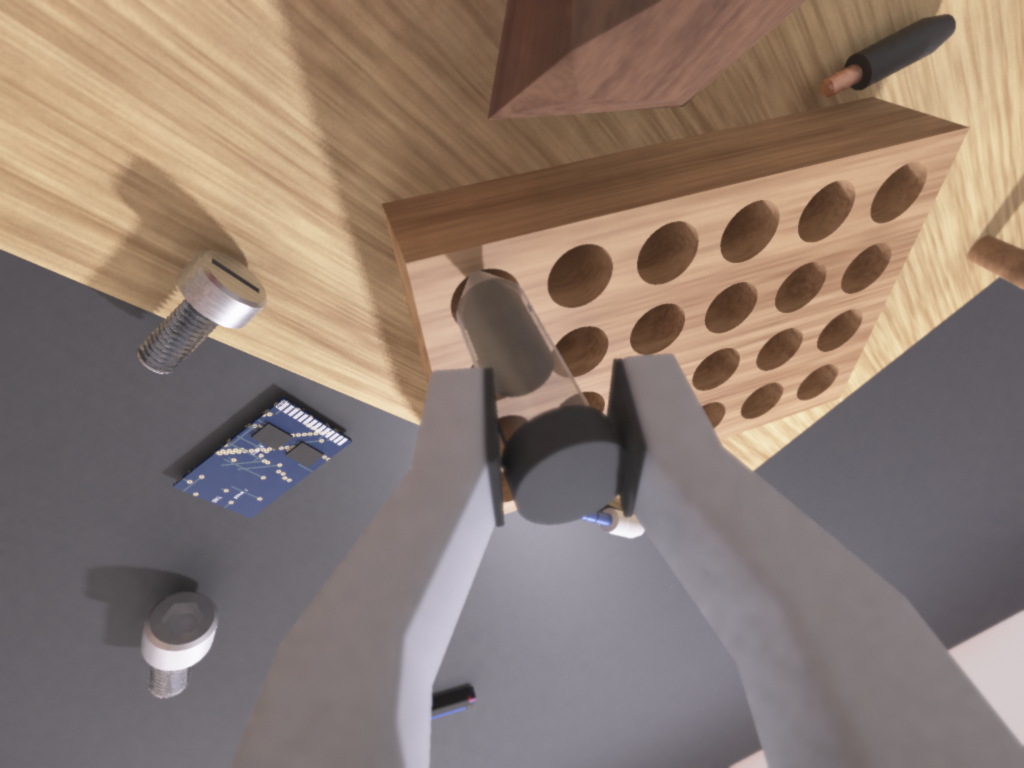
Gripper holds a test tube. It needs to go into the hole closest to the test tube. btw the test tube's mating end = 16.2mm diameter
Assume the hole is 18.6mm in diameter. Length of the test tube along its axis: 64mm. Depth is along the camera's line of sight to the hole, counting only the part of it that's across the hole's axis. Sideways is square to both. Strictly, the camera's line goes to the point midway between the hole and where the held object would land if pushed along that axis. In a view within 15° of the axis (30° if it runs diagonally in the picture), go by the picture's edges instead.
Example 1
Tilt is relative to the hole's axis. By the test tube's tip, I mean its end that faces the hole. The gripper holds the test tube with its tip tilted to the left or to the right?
The tip is tilted to the right.

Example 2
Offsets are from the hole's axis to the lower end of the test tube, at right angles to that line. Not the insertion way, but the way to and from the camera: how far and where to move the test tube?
7.7 mm farther from the camera

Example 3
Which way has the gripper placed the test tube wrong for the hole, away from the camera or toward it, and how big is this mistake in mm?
Toward the camera, 7.7 mm.
